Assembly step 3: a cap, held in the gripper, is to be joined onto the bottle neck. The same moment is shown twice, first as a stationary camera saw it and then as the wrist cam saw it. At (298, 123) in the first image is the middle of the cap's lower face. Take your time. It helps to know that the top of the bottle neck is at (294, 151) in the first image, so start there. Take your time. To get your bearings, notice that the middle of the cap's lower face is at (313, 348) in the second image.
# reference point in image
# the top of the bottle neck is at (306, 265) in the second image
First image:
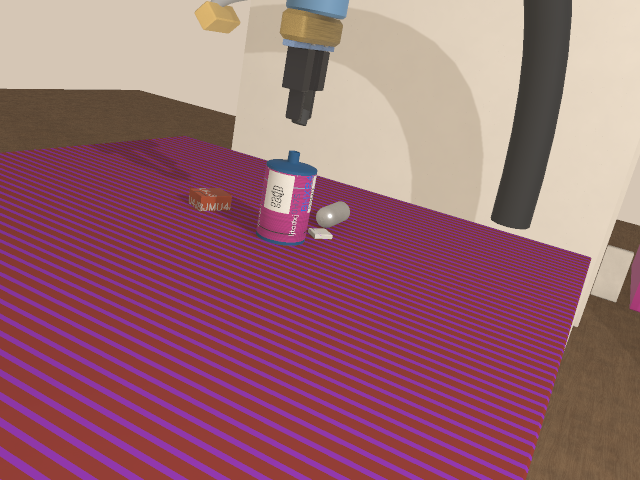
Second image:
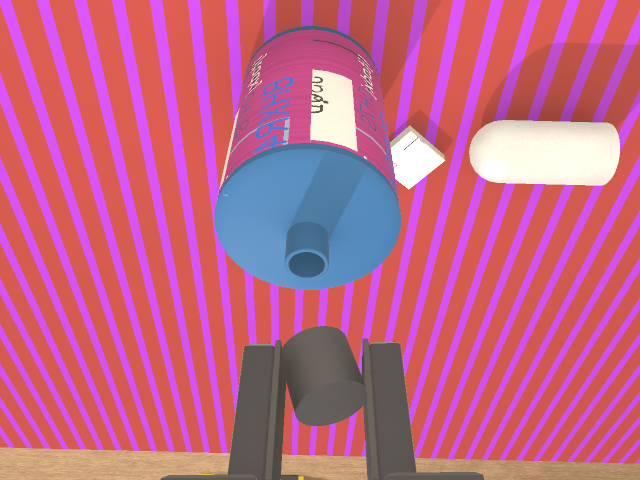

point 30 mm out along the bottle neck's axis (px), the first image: (299, 125)
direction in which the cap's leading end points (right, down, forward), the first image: [-0.27, 0.96, 0.06]
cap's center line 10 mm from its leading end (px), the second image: (324, 382)
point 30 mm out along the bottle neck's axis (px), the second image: (304, 350)
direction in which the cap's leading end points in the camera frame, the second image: [-0.27, -0.64, 0.72]
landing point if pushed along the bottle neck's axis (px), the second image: (314, 260)
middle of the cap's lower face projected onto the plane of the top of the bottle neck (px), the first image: (294, 151)
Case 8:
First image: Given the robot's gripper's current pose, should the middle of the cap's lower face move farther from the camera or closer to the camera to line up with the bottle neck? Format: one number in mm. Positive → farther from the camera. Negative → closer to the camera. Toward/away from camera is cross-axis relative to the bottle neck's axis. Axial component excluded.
-3
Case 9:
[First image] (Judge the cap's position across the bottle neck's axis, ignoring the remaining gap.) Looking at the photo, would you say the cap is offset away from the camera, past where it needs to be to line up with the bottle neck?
Yes
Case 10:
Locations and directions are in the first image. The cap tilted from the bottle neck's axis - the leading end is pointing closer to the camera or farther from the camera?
closer
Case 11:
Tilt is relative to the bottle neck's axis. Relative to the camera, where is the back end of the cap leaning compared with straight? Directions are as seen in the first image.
Away from the camera
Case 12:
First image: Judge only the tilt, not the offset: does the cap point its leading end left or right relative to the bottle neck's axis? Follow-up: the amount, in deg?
6.0 degrees left
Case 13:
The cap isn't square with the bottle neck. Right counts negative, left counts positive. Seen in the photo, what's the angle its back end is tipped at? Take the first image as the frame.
-6.0°
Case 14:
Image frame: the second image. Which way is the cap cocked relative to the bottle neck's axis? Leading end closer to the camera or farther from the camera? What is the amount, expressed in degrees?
1.5 degrees farther
